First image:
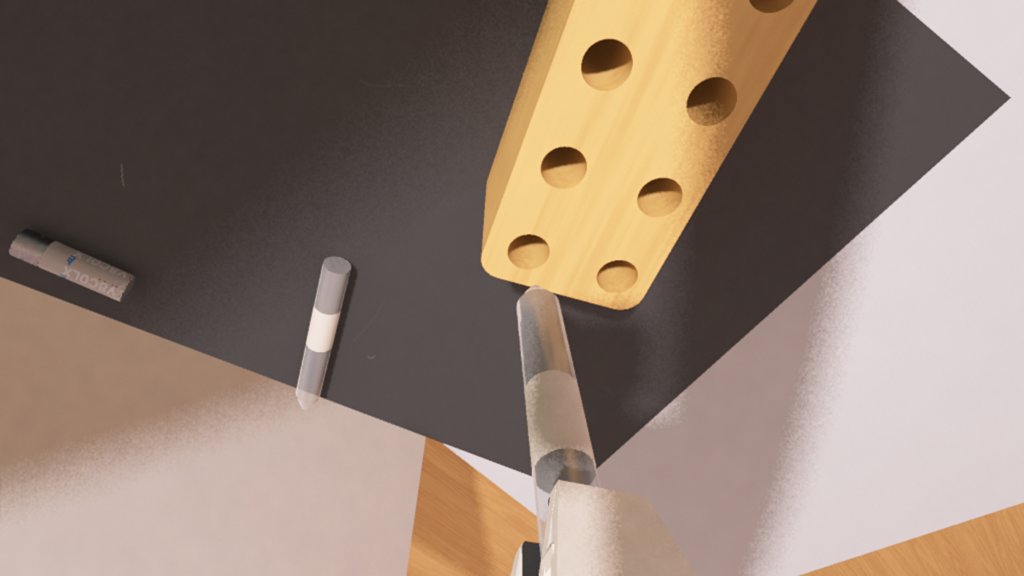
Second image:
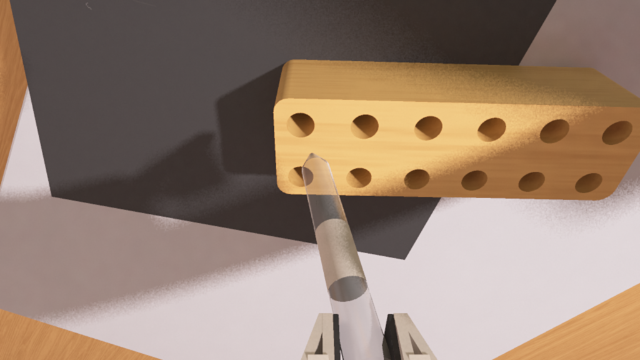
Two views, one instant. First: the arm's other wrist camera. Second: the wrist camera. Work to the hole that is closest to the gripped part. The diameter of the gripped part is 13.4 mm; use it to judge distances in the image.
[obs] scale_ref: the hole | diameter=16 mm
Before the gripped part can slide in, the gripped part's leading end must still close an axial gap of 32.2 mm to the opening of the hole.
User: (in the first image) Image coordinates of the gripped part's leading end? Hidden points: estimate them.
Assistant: (535, 289)
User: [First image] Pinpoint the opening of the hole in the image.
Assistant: (528, 252)
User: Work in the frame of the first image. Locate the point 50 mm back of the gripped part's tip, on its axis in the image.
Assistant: (549, 381)
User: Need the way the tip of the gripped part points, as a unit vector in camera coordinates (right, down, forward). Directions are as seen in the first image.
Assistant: [-0.04, -0.47, 0.88]
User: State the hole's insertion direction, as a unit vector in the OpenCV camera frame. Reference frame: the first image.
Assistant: [0.00, -0.60, 0.80]
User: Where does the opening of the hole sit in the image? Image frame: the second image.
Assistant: (300, 125)
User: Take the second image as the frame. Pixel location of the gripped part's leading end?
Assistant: (312, 155)
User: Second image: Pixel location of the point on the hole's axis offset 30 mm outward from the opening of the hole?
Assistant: (298, 154)
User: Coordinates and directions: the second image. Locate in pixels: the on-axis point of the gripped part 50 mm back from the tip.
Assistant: (330, 223)
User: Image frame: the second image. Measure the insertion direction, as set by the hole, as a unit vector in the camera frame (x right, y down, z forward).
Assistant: [0.00, -0.60, 0.80]
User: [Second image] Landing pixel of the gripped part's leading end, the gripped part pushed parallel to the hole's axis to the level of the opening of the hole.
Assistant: (313, 124)
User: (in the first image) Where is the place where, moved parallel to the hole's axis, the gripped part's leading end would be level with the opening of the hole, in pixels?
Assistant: (532, 236)
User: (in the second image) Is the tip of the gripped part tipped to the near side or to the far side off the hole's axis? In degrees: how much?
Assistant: far side, 1°
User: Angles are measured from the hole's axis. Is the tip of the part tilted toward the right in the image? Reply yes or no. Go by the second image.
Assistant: no
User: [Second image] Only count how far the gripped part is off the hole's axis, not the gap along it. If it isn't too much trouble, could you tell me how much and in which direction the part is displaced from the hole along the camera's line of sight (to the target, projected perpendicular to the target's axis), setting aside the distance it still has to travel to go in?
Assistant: 1.2 mm toward the camera
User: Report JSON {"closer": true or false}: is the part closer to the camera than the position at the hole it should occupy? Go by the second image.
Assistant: {"closer": true}
